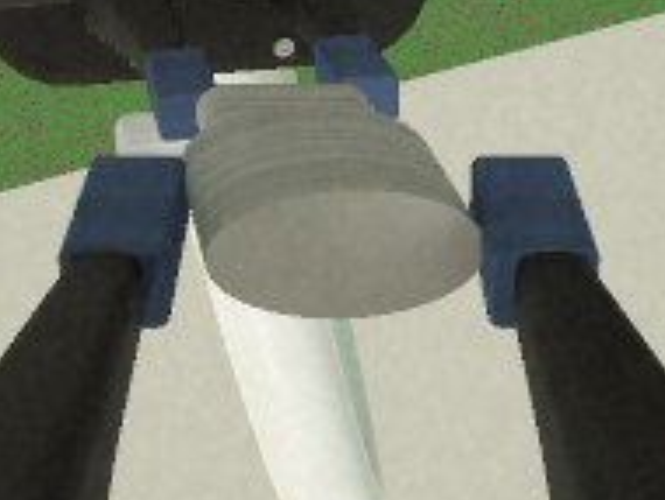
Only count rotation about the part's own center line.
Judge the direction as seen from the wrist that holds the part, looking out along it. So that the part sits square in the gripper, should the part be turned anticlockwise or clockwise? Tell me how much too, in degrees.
4.7 deg anticlockwise
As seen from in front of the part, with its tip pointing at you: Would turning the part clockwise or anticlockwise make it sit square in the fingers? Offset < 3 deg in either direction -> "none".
clockwise
